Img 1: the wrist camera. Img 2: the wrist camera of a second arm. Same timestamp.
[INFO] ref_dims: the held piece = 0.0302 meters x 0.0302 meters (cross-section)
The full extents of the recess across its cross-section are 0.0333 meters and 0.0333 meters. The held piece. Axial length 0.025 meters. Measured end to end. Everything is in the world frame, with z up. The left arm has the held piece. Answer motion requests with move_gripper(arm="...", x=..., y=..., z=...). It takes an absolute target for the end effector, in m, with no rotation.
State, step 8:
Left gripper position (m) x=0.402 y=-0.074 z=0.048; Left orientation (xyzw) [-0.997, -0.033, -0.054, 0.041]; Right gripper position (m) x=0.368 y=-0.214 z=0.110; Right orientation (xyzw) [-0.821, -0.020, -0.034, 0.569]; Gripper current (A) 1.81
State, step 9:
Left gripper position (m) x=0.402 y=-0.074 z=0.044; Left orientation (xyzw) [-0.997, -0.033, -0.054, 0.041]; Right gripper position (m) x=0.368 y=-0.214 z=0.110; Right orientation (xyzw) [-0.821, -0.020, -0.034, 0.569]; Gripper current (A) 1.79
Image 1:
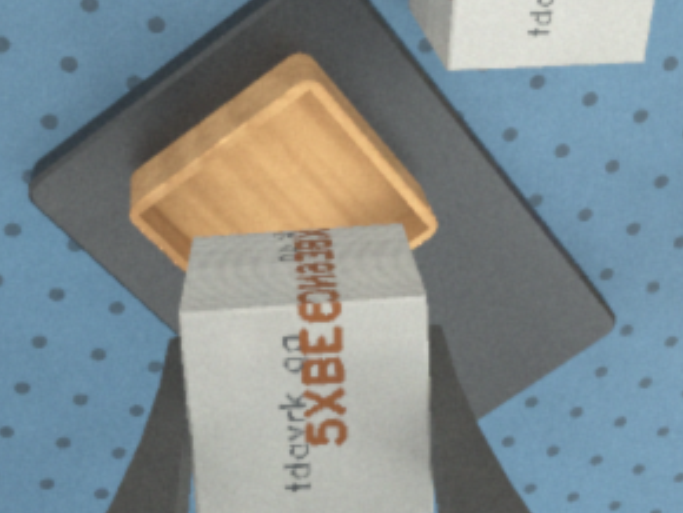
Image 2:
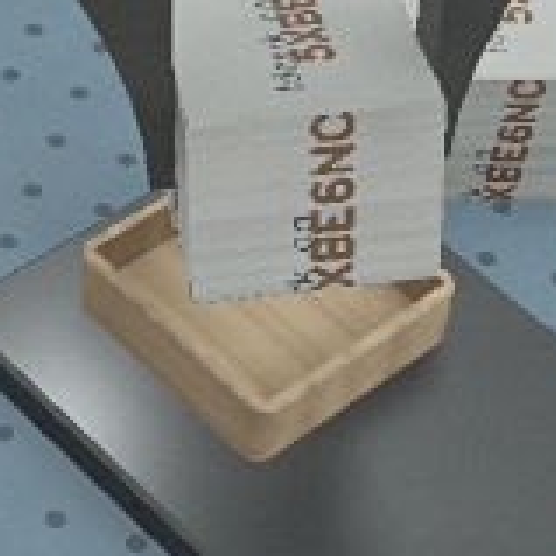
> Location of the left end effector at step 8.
x=0.402 y=-0.074 z=0.048
